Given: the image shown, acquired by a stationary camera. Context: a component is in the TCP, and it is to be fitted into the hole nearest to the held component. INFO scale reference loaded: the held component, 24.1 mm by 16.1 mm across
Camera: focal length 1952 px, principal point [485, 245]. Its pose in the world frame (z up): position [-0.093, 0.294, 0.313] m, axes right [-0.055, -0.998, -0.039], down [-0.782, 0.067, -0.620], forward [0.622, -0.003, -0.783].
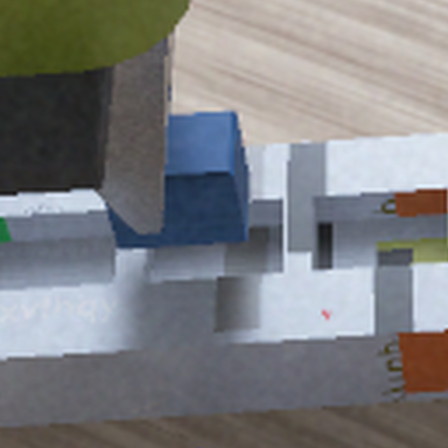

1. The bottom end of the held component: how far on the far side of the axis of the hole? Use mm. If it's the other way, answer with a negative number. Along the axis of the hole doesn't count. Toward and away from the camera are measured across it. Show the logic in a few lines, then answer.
Bottom at [185, 215], hole at [214, 239]
Gap along the axis ≈ 7.5 mm
Pushed straight in, it lands at [192, 240]
Its miss has a component of 4.8 px away from the camera
Scale that way ≈ 4.01 px/mm
Offset = 4.8 / 4.01 = 1.2 mm
Answer: 1.2
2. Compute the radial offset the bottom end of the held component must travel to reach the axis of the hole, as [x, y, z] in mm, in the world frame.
[-0.3, -4.3, 0.0]
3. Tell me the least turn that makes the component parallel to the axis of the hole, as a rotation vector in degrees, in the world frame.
[0, 0, 0]
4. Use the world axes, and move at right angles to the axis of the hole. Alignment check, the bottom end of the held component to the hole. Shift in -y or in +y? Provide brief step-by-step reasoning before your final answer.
Move right ≈ 4.2 mm, along [0.22, -0.98, 0.00]
Move away from the camera ≈ -1.2 mm, along [0.98, 0.22, 0.00]
y: 4.2 × -0.98 + -1.2 × 0.22 = -4.4 mm
Answer: -y
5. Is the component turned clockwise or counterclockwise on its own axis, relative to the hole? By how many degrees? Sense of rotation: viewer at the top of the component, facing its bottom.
0°
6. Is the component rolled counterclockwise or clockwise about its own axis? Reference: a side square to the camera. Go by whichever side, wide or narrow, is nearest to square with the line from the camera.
Clockwise
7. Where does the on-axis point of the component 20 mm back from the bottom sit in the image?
[168, 145]
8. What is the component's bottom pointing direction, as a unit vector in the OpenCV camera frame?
[0.04, 0.62, 0.78]
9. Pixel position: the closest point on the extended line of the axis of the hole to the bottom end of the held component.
[208, 214]
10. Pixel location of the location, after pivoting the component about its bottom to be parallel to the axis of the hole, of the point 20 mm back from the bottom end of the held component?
[168, 145]
